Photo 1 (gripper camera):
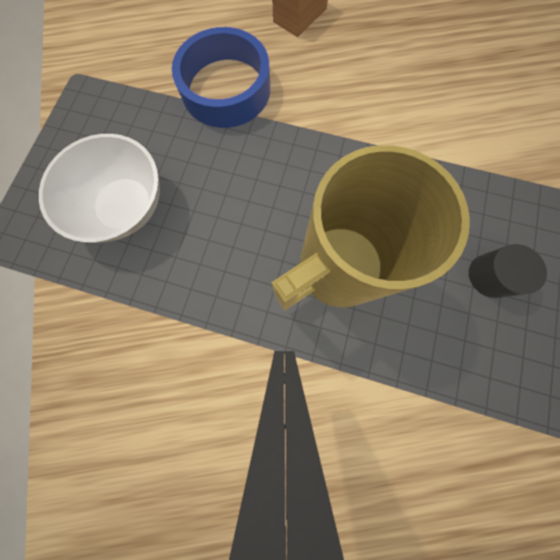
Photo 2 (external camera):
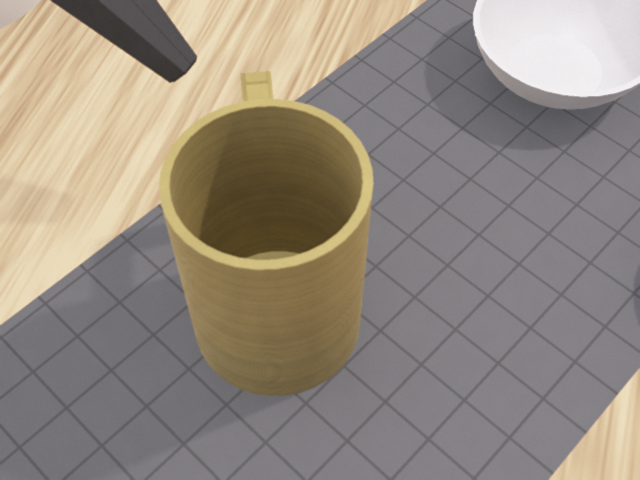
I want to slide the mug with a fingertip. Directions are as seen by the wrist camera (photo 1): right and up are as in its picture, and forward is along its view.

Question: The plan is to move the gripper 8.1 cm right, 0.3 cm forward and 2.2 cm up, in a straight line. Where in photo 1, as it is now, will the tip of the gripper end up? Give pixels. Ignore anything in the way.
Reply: (434, 314)

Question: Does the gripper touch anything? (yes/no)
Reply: no

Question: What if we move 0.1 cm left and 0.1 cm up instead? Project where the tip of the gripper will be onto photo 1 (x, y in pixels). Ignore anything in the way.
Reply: (281, 355)

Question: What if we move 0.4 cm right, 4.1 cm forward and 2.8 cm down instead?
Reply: (288, 378)
